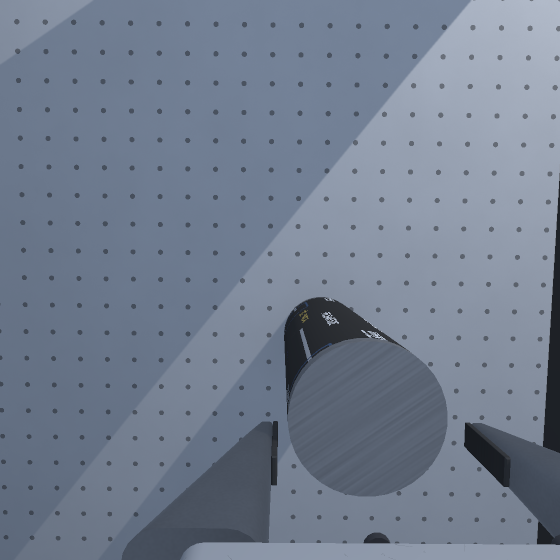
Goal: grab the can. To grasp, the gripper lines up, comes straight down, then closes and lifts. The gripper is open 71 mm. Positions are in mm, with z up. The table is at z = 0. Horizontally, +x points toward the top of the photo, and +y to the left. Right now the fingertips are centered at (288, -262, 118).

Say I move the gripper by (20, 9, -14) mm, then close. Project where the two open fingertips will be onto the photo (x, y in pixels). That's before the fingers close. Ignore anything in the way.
(257, 369) and (426, 370)

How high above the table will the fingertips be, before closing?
104 mm

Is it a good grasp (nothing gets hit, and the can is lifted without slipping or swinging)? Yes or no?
Yes

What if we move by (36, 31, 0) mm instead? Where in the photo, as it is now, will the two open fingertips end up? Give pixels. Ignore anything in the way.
(196, 339) and (384, 340)

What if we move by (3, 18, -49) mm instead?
(244, 381) and (379, 381)
